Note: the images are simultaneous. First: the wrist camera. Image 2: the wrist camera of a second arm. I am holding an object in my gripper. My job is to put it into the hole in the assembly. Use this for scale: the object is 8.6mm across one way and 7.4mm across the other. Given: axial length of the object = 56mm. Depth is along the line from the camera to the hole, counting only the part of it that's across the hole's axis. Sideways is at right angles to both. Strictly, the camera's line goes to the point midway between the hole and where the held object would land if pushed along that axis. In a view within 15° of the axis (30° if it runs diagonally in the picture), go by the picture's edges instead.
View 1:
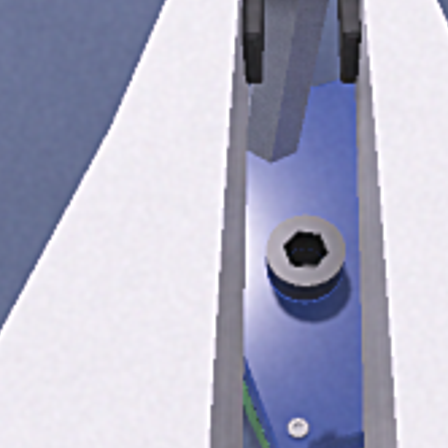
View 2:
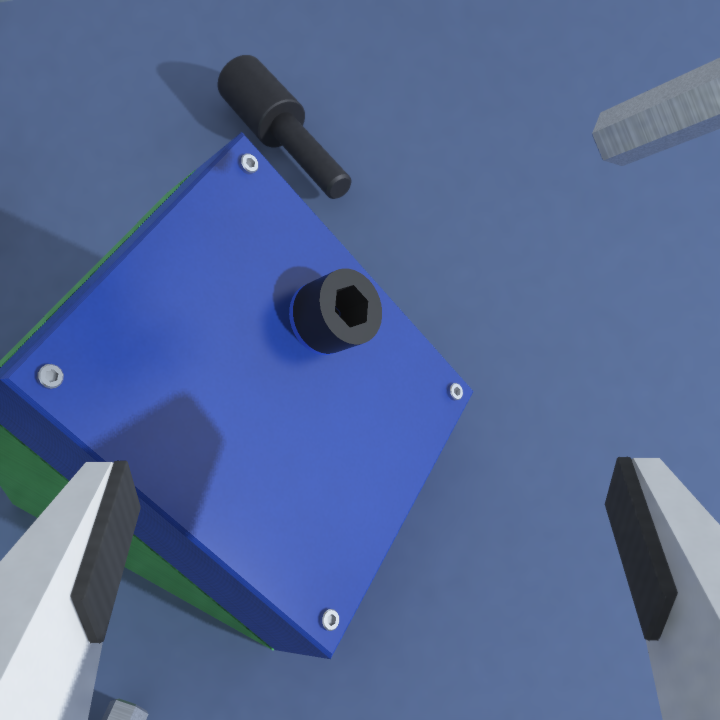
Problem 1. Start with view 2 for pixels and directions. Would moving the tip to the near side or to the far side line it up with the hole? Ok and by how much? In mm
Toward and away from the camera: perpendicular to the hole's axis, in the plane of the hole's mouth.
near side, 6.0 mm

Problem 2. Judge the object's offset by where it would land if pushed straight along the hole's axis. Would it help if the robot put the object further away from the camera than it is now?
No

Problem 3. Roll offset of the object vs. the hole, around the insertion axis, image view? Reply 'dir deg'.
cw 20

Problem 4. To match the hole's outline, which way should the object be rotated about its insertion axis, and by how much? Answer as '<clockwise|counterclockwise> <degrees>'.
counterclockwise 20

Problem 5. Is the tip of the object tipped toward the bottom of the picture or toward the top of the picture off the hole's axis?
up

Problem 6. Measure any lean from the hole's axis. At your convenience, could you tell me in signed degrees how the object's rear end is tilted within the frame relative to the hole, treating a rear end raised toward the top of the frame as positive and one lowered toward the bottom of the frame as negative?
-2°

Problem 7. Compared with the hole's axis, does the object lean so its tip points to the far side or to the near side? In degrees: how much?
far side, 5 degrees

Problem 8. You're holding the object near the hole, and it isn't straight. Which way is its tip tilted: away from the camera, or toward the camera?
away
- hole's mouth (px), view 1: [305, 249]
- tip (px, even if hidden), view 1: [270, 139]
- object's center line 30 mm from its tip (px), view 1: [291, 14]
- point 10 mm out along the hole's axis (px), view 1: [307, 231]
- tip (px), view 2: [608, 140]
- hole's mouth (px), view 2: [351, 306]
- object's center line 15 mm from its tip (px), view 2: [699, 102]
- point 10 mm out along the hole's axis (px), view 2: [382, 293]
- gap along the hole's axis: 62.9 mm
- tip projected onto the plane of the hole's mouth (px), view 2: [355, 260]
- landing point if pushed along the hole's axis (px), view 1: [272, 284]
